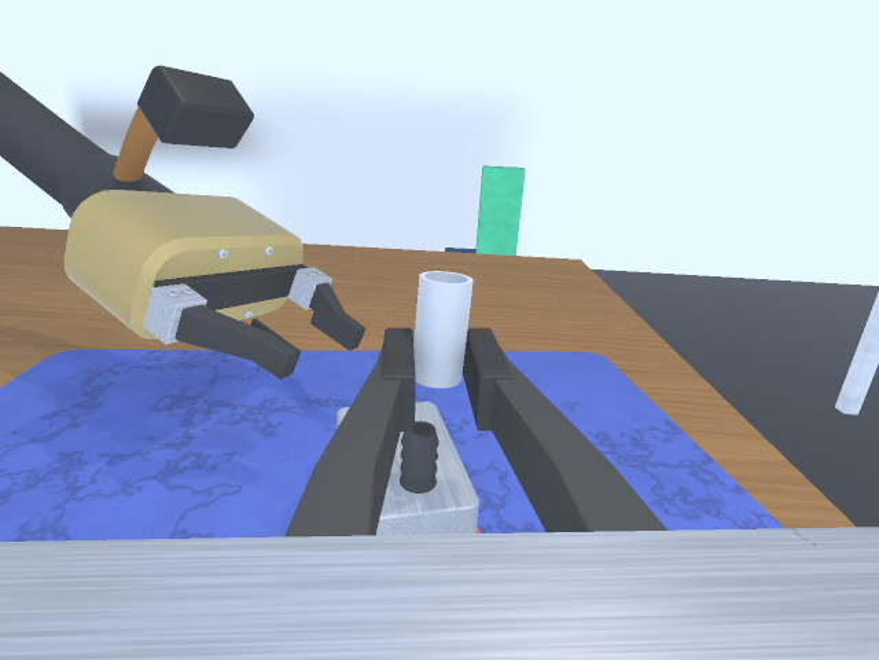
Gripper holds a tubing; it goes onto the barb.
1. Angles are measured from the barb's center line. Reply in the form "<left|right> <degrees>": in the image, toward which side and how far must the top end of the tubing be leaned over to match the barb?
left 2

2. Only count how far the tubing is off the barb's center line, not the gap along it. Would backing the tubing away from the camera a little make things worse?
Yes

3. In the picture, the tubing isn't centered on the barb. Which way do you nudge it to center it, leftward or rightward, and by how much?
Leftward, 4.8 mm
